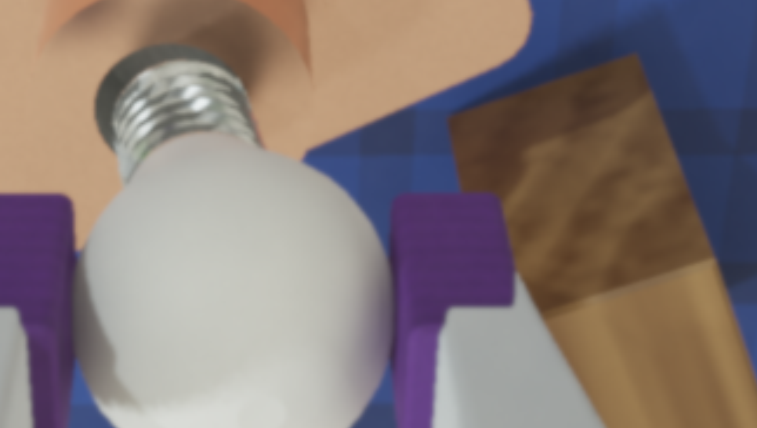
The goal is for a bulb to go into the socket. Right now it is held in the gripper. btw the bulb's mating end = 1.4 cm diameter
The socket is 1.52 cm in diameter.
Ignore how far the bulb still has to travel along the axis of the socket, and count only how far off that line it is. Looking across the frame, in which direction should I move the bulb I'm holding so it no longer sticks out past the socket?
To the left.
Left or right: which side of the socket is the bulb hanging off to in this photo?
right
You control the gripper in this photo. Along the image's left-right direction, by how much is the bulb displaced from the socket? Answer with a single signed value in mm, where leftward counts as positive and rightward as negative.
-1.0 mm
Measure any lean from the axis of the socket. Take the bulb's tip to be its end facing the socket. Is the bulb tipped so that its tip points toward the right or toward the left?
Its tip points toward the left.
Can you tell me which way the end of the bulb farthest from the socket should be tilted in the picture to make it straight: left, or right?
Left
